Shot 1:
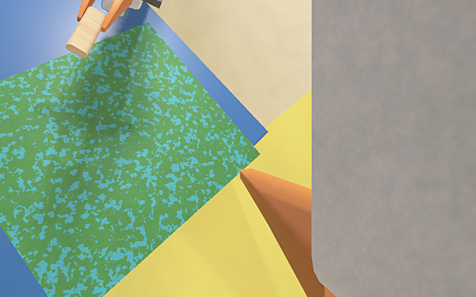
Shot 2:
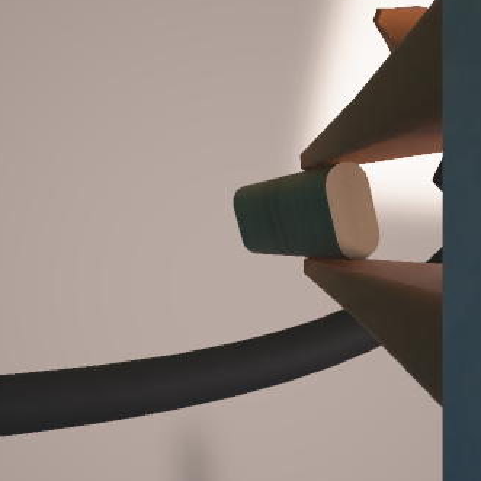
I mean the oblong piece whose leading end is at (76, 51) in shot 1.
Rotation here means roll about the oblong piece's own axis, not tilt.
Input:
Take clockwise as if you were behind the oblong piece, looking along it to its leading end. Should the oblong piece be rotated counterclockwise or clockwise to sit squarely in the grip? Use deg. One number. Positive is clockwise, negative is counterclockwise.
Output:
13

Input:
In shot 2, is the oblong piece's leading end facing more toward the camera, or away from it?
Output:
Away

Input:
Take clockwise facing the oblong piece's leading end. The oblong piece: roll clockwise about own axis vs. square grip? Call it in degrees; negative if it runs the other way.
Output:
13

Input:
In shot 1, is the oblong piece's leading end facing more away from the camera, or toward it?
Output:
Toward
